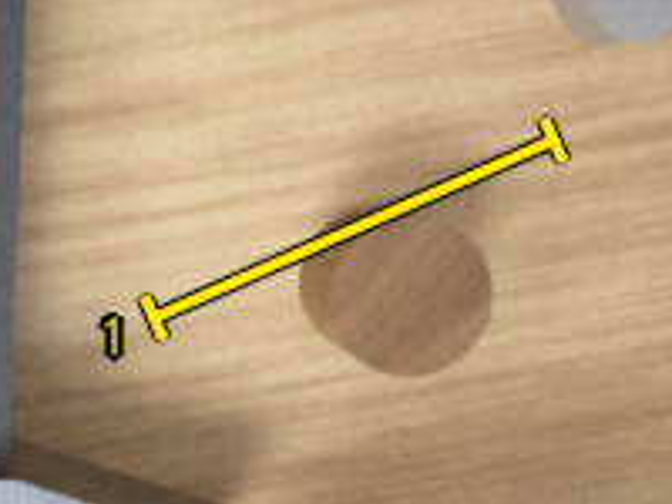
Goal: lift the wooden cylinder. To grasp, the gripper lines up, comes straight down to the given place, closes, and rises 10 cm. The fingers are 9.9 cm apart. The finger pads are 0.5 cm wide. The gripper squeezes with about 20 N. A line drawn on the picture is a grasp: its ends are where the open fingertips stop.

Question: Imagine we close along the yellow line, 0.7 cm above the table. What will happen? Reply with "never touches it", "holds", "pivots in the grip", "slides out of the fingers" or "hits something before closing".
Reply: slides out of the fingers
